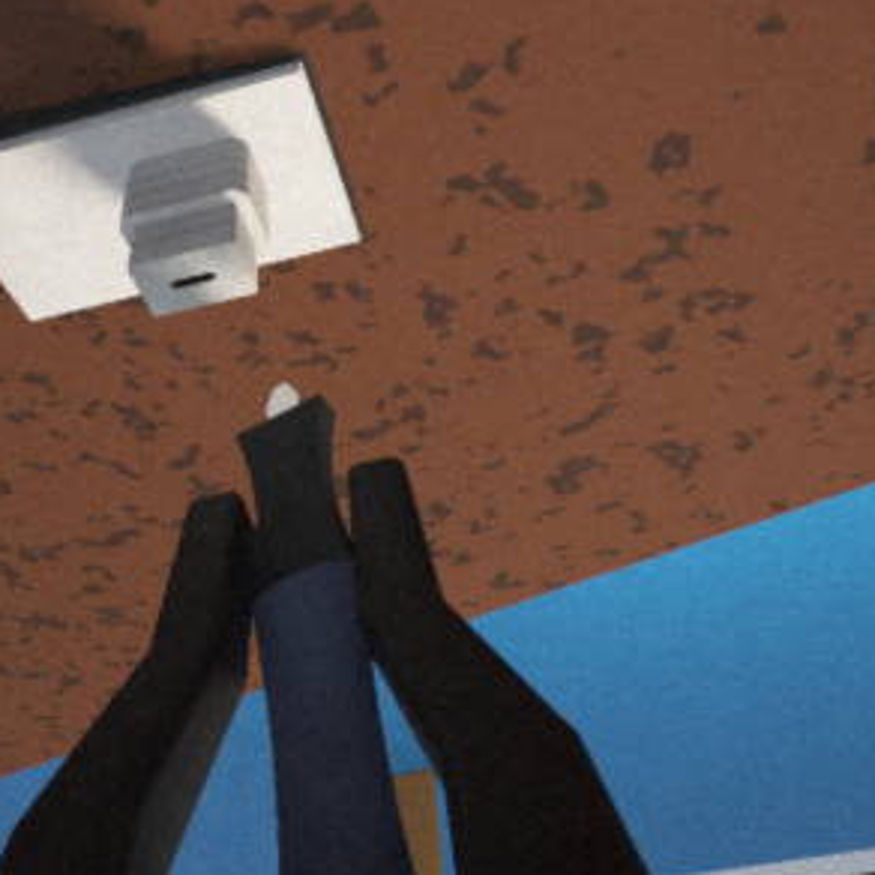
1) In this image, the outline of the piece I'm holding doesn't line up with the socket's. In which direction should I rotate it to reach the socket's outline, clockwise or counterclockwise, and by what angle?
Clockwise, 13°.
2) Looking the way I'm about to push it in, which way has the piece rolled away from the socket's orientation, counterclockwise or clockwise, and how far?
Counterclockwise, 13°.
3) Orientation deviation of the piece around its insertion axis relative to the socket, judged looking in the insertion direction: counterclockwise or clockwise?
counterclockwise
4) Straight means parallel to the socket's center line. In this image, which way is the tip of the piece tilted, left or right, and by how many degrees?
Left, 3 degrees
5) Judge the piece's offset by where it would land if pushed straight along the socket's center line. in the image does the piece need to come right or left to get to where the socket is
left
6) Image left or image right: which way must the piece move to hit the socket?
Image left
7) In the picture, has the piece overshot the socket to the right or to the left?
It has overshot to the right.
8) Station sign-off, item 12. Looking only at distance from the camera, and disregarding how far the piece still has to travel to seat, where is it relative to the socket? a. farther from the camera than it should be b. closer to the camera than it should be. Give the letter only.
a
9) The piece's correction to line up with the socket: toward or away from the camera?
Toward
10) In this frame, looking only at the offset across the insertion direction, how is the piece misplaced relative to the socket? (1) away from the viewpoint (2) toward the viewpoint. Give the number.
1
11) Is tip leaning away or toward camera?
away
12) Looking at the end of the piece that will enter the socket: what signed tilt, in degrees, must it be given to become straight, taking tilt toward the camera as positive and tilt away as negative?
8°
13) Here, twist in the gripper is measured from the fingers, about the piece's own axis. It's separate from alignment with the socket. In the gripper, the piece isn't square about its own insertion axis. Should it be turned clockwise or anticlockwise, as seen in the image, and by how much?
clockwise, 13°
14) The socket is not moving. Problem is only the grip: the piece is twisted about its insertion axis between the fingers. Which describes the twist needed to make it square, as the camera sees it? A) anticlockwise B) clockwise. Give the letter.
B
